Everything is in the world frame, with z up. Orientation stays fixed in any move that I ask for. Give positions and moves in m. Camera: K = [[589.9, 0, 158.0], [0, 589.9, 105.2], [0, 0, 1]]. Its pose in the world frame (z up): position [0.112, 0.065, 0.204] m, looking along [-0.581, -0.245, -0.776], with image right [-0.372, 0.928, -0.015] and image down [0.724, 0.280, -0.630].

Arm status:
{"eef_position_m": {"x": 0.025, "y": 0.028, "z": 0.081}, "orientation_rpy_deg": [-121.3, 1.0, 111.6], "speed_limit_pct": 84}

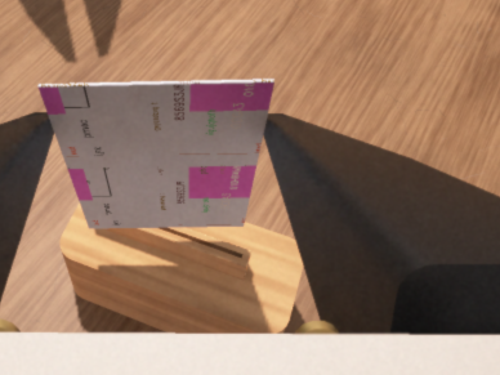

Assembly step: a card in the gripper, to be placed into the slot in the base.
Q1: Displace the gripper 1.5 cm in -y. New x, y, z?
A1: {"x": 0.025, "y": 0.013, "z": 0.081}
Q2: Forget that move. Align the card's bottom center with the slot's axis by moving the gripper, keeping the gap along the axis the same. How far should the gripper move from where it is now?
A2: {"x": -0.002, "y": 0.000, "z": 0.000}
